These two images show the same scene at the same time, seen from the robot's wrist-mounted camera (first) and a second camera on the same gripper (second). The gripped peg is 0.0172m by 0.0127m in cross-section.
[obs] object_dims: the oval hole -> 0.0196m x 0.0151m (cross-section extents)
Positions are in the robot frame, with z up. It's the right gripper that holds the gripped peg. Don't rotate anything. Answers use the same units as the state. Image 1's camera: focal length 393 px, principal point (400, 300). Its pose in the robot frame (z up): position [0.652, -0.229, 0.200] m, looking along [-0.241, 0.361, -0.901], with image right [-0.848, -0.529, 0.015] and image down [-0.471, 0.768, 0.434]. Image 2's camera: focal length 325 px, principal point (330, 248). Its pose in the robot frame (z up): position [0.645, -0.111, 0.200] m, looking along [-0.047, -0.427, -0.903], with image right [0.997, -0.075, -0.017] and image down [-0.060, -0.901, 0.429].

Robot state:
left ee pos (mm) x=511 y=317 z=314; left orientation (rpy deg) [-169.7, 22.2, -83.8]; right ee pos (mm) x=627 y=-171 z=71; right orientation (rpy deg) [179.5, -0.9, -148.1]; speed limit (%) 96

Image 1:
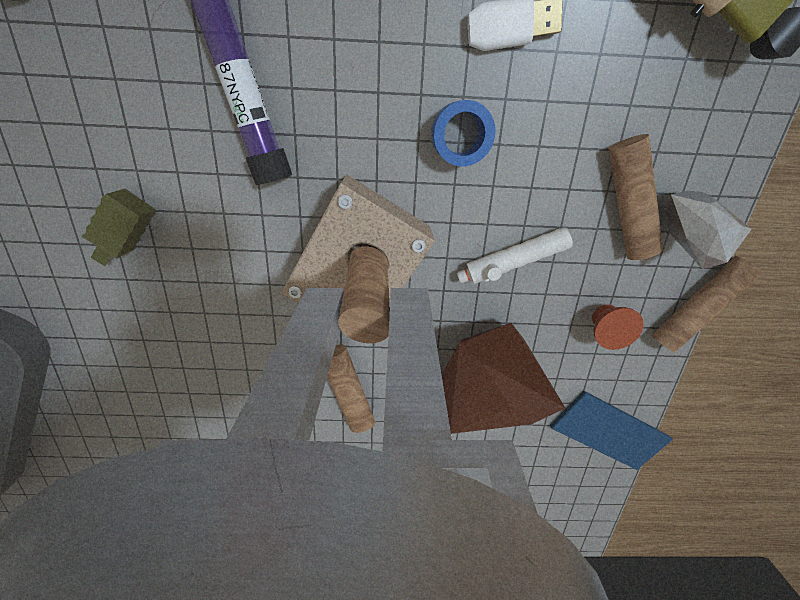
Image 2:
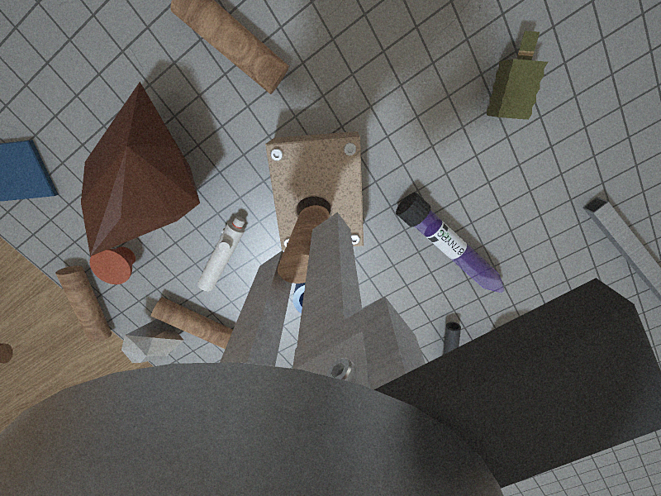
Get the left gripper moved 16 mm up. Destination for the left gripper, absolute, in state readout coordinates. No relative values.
x=511 y=317 z=330

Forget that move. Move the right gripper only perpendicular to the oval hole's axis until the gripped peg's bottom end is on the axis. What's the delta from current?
x=0 y=2 z=0
